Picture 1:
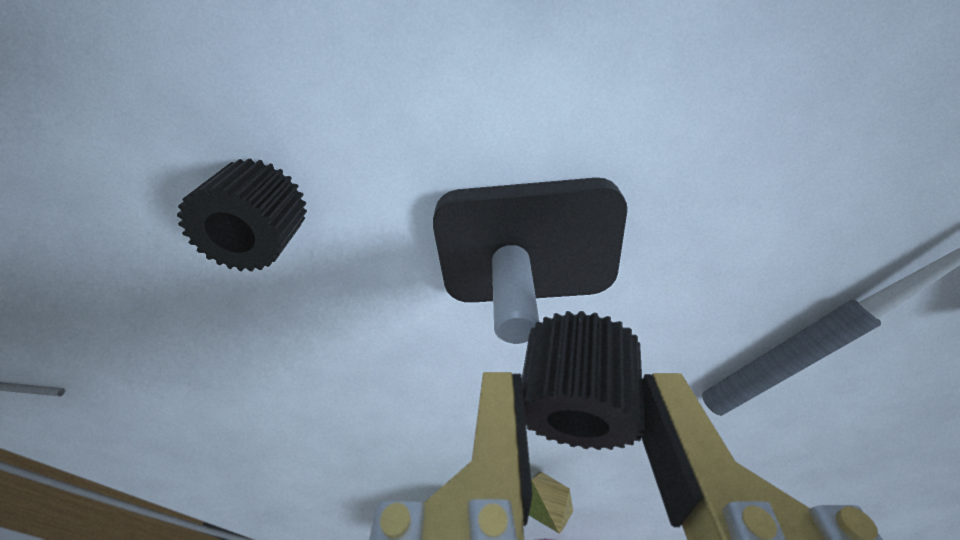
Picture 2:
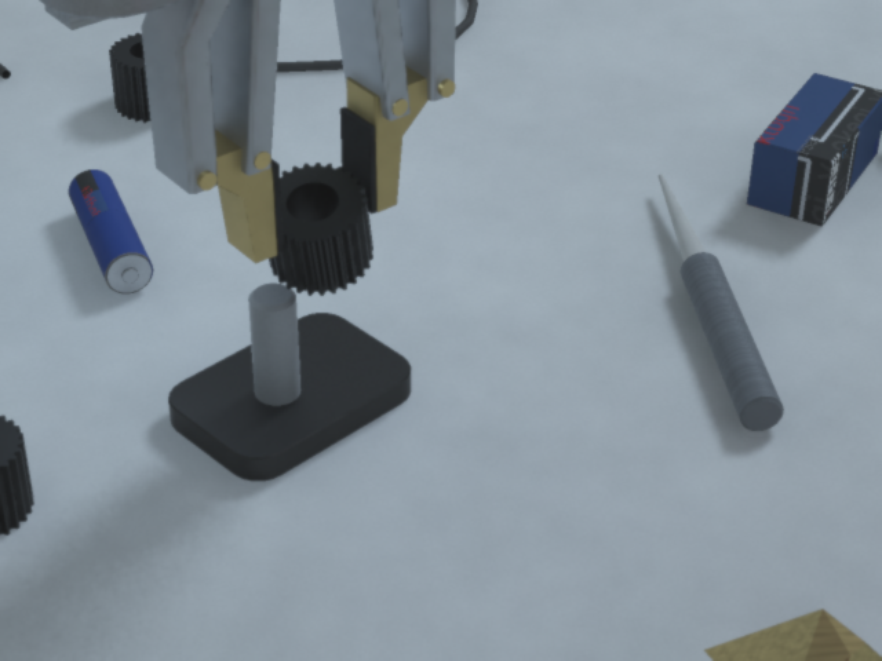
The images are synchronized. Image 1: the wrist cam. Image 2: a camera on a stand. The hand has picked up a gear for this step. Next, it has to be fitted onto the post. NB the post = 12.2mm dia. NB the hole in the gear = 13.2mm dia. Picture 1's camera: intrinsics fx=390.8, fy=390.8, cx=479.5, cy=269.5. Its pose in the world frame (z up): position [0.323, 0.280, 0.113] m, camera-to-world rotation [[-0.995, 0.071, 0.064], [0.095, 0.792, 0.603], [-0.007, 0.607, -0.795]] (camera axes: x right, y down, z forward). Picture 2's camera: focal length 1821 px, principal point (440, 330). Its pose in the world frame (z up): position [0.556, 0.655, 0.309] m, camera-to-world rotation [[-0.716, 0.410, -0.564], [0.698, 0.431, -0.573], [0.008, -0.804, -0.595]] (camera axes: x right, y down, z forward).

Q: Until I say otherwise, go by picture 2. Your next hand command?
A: Tilt the gear's tail end 5° right and 15° away from the camera, pivoting on its leading end. Move the gear 13.1 mm left and 9.3 mm toward the camera. Then slide it straight on.
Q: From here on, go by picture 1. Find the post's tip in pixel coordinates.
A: (517, 331)
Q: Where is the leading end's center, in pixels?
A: (582, 344)
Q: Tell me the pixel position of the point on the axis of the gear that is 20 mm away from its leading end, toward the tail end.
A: (577, 421)
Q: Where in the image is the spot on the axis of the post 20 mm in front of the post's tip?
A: (523, 397)
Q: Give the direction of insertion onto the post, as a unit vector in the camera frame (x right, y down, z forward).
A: [0.01, -0.61, 0.79]
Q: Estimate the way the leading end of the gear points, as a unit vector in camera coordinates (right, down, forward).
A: [0.22, -0.72, 0.66]
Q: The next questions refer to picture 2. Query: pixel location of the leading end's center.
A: (321, 255)
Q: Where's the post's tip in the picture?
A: (272, 294)
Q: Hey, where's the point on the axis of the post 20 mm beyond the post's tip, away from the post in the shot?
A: (268, 228)
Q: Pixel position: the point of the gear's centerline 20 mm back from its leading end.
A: (312, 203)
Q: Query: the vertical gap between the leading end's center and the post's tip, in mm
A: 4.9 mm
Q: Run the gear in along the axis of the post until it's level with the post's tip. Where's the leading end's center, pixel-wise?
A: (322, 271)
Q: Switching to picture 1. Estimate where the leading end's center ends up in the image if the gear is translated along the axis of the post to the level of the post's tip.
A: (578, 330)
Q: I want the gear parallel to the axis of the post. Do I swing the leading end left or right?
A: left
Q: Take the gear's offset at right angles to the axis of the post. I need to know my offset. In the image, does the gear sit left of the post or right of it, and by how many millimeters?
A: Right of it, 15.7 mm
